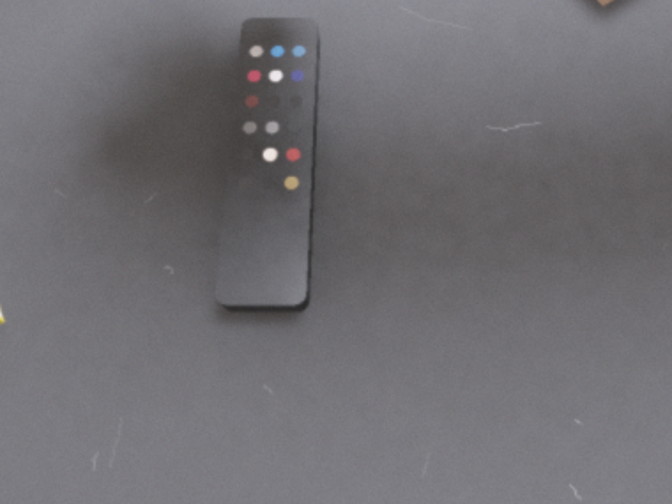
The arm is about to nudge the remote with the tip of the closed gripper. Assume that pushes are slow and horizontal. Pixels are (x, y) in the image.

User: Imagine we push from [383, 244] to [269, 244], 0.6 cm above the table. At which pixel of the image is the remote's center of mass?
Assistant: [273, 154]

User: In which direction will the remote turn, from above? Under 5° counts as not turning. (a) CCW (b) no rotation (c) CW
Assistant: c
